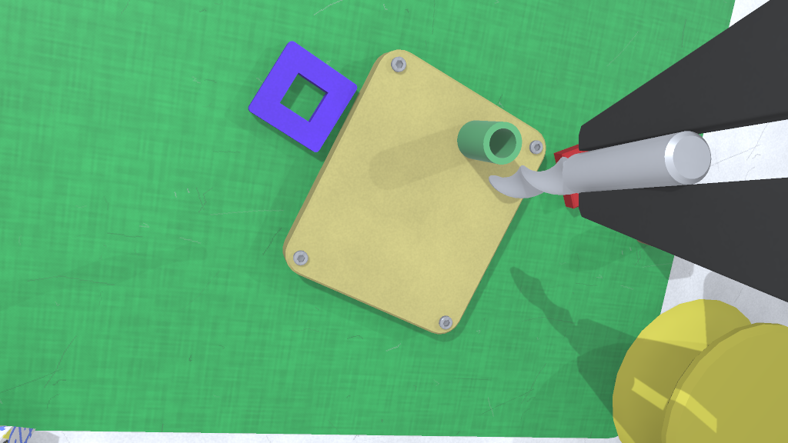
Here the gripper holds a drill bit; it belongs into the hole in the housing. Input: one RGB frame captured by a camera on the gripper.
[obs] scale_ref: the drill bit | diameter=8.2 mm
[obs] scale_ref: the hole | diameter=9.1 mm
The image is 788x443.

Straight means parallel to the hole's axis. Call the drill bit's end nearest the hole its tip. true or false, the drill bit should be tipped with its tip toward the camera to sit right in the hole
true

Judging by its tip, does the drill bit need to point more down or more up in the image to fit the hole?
up

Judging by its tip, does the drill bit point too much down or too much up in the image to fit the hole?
down

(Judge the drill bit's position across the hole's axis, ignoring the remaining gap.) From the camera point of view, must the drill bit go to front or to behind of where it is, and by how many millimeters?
To behind, 9.8 mm

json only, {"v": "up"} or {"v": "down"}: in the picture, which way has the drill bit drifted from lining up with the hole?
{"v": "down"}
